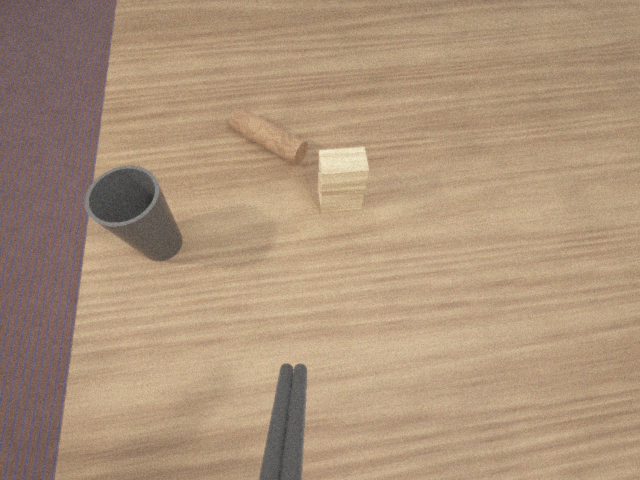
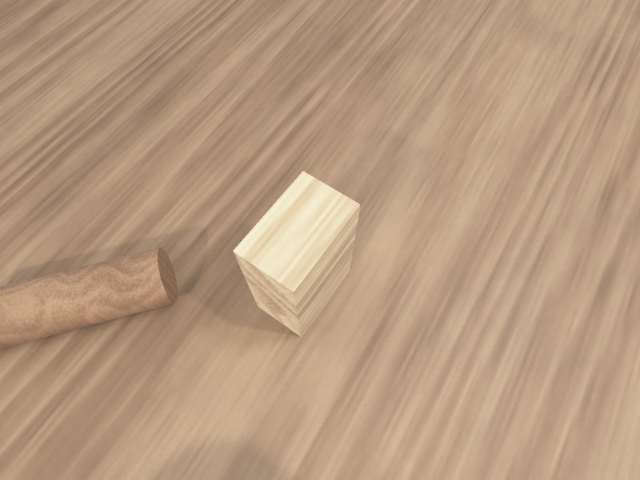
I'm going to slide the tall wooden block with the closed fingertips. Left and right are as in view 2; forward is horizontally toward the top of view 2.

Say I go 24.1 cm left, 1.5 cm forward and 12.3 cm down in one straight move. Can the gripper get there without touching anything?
No.
